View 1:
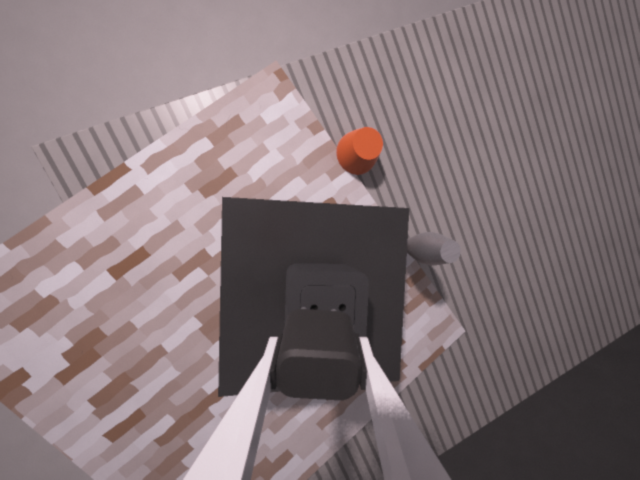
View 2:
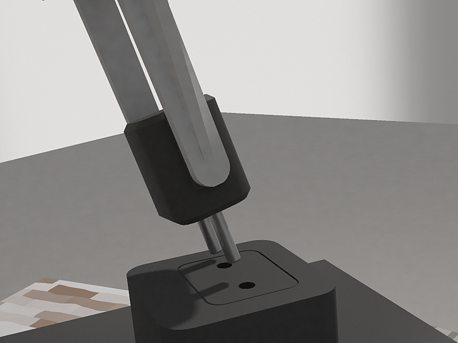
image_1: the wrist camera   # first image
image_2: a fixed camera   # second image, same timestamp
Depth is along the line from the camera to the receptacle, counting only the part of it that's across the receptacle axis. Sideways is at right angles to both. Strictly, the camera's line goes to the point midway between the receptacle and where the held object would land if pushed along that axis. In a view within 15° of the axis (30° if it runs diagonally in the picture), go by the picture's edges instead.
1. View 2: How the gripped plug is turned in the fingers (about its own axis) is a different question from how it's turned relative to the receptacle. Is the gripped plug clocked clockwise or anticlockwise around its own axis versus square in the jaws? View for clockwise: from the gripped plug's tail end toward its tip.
Clockwise
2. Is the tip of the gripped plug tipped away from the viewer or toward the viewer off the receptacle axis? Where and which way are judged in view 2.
Toward
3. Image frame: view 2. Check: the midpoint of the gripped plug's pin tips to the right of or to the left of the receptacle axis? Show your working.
Tip at [225, 256], receptacle at [235, 275]
Gap along the axis ≈ 4.0 mm
Pushed straight in, it lands at [226, 268]
Its miss has a component of 8.1 px to the left
Scale that way ≈ 3.12 px/mm
Offset = 8.1 / 3.12 = 2.6 mm
So: Left
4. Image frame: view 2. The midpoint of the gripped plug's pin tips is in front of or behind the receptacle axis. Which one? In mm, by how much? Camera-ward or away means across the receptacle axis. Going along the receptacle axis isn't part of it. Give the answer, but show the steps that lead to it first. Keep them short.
View 2: tip at [225, 256], receptacle at [235, 275]
View 1: tip at [318, 310], receptacle at [328, 307]
Let g be the gap along the axis, d the offset away from view 2's camera, and s the offset to the right in view 2
s ≈ -2.6 mm
In view 2 it looks 6.2 mm out along the axis: 0.92 g + 0.38 d = 6.2
In view 1 it looks -2.0 mm out along the axis: 0.39 g - 0.75 d - 0.54 s = -2.0
Solving: g = 4.0 mm, d = 6.6 mm
So: Behind, 6.6 mm
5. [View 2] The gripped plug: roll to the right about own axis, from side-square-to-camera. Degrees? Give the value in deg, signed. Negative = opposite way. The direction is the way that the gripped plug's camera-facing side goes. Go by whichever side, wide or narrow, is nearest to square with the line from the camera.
13
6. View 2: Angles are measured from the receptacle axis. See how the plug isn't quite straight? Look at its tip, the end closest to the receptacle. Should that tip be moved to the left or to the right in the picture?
Left
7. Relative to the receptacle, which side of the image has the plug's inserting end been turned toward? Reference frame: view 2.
Right
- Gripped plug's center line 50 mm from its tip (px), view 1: [318, 376]
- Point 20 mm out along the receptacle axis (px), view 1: [336, 319]
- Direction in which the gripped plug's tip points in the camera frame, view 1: [0.00, -0.28, 0.96]
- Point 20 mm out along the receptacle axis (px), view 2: [229, 214]
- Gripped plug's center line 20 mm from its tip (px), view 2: [202, 200]
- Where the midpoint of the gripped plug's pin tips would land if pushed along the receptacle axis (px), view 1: [317, 308]
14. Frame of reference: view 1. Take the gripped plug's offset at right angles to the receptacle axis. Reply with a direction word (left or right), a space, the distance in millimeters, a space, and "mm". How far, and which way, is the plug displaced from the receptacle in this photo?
left 6.1 mm
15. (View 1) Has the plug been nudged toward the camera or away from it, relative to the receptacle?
Toward it
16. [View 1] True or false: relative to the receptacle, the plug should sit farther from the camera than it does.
True
